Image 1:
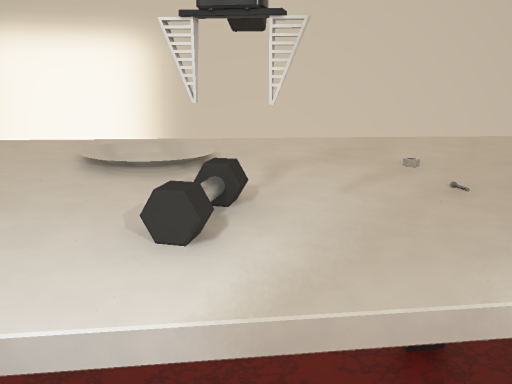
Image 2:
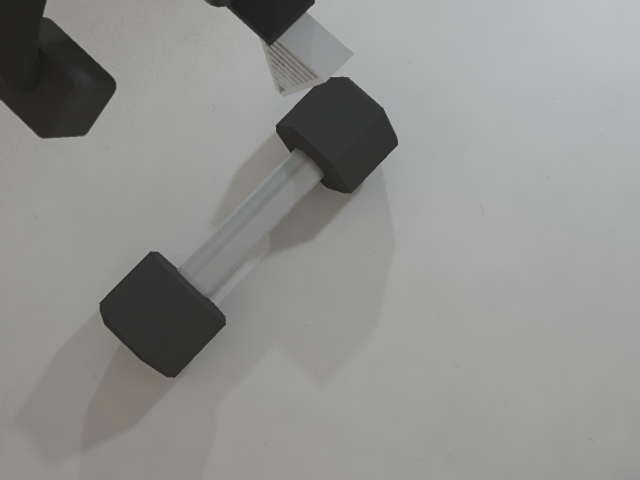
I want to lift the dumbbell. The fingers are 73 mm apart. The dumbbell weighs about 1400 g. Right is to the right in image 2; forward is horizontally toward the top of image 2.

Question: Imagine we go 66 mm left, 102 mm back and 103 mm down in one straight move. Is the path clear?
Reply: No.
